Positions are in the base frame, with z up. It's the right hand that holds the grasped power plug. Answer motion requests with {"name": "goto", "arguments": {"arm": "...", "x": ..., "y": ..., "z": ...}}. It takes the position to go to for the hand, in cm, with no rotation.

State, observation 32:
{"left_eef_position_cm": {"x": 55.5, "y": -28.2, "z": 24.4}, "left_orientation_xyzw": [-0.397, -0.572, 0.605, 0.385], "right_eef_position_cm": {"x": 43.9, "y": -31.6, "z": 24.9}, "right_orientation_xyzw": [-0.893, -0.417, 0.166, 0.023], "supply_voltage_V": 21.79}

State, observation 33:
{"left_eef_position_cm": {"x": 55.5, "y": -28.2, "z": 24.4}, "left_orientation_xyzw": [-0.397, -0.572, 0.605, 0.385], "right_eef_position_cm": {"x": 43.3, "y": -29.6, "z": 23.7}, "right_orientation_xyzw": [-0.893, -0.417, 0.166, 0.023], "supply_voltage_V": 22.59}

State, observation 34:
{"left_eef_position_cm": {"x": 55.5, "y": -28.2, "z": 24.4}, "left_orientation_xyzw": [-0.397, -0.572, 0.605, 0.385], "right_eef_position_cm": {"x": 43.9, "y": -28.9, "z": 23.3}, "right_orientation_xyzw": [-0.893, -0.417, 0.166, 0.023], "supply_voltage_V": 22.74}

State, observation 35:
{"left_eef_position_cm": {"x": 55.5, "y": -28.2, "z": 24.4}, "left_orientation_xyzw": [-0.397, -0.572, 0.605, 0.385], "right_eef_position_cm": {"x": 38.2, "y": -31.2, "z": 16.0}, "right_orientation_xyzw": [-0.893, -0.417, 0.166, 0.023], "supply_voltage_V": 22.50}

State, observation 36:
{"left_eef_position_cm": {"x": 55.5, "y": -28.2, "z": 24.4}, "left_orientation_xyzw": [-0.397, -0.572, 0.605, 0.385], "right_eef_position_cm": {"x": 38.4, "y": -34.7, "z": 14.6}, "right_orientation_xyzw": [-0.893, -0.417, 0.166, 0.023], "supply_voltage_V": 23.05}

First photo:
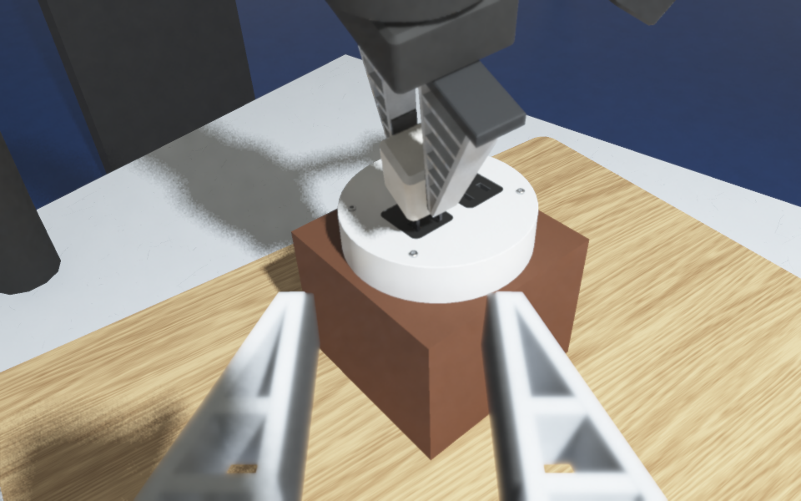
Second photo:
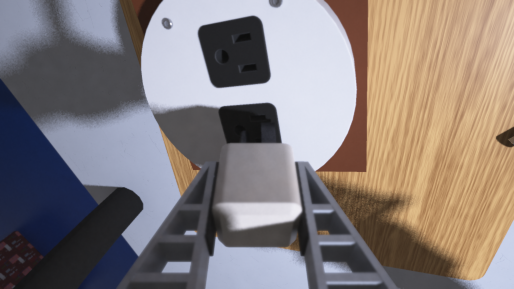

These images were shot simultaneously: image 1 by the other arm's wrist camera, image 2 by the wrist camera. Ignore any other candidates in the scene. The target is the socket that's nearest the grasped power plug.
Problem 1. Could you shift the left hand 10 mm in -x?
{"name": "goto", "arguments": {"arm": "left", "x": 54.5, "y": -28.2, "z": 24.4}}
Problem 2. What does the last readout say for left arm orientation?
[-0.397, -0.572, 0.605, 0.385]
